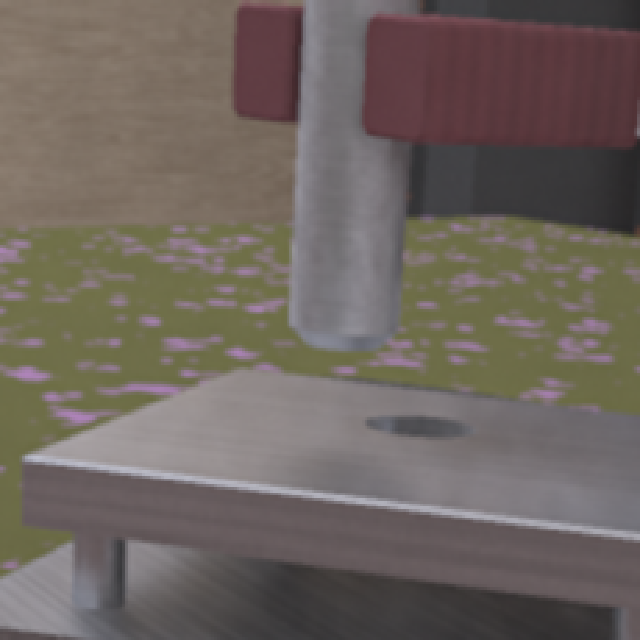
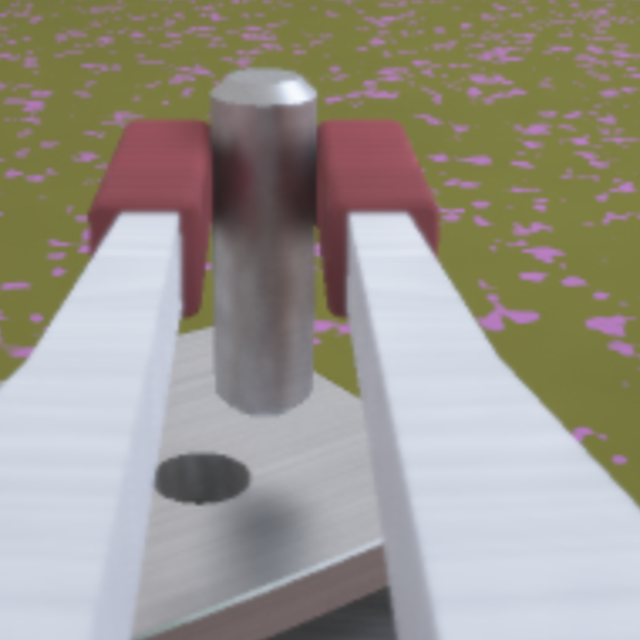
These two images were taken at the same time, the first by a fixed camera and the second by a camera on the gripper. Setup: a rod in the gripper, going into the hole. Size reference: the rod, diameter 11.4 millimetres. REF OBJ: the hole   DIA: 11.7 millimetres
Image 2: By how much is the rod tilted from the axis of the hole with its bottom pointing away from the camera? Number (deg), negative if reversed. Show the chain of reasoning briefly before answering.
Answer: If it were straight, the rod would be seen about 62° from end-on
It's seen about 62° from end-on
Its tail end leans 62 - 62 = 0°
Final answer: 0

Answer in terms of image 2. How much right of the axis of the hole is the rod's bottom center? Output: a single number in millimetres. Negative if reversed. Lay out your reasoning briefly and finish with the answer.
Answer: Bottom at (264, 401), hole at (200, 477)
Gap along the axis ≈ 7.5 mm
Pushed straight in, it lands at (264, 456)
Its miss has a component of 63.6 px right
Scale that way ≈ 8.51 px/mm
Offset = 63.6 / 8.51 = 7.5 mm
Final answer: 7.5

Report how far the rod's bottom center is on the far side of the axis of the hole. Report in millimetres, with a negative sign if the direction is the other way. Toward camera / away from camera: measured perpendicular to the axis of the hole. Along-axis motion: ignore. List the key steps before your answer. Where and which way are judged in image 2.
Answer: Image 2: bottom at (264, 401), hole at (200, 477)
Image 1: bottom at (343, 344), hole at (420, 426)
Let g be the gap along the axis, d the offset away from image 2's camera, and s the offset to the right in image 2
s ≈ 7.5 mm
In image 2 it looks 8.8 mm out along the axis: 0.86 g + 0.52 d - 0.02 s = 8.8
In image 1 it looks -8.6 mm across the axis (right is positive): -0.73 d - 0.68 s = -8.6
Solving: g = 7.5 mm, d = 4.8 mm
Final answer: 4.8
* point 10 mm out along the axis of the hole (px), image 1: (427, 329)
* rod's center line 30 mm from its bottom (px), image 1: (360, 40)
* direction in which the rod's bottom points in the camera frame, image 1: [-0.07, 0.94, 0.33]
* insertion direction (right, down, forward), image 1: [-0.07, 0.94, 0.33]
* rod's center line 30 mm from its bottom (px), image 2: (264, 153)
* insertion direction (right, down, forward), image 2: [0.00, 0.96, 0.28]
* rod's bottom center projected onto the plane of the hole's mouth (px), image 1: (338, 416)

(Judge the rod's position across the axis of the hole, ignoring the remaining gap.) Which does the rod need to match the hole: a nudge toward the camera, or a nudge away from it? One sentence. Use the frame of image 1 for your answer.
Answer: It needs a nudge toward the camera.

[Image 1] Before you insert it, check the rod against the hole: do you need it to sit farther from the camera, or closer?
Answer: Closer
